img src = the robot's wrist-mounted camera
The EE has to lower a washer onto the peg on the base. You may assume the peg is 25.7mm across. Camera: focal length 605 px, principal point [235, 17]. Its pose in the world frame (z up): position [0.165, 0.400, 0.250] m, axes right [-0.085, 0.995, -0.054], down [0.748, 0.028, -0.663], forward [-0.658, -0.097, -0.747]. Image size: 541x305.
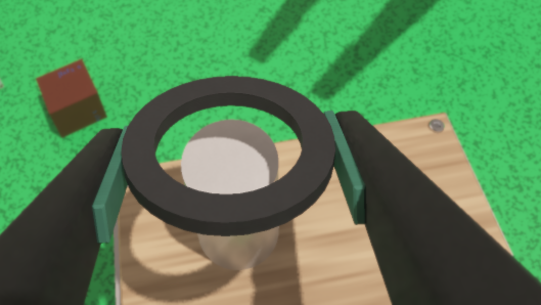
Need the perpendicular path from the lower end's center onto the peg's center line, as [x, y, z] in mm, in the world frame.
[-11.0, -2.3, 0.0]
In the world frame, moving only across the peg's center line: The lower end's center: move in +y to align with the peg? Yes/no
No
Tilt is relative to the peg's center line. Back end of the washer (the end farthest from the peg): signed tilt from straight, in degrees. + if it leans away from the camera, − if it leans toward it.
18°
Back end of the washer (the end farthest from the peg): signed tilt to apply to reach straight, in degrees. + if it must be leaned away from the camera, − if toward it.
-18°
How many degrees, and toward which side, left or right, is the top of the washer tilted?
4 degrees, right
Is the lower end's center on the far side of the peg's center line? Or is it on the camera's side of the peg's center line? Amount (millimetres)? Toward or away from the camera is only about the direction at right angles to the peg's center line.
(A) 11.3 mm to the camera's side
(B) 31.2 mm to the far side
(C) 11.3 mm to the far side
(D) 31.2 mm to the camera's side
A
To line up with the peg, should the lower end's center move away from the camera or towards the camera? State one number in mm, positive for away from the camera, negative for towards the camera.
11.3
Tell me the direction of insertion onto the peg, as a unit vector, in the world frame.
[0.00, 0.00, -1.00]
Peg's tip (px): [229, 161]
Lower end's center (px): [228, 152]
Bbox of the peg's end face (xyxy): [181, 119, 278, 208]
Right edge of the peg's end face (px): [278, 154]
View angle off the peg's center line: 28°
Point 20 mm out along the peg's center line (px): [224, 120]
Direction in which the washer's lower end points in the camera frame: [0.02, 0.86, 0.50]
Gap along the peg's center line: 25.1 mm
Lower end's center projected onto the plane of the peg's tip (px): [235, 201]
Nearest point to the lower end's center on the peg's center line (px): [223, 108]
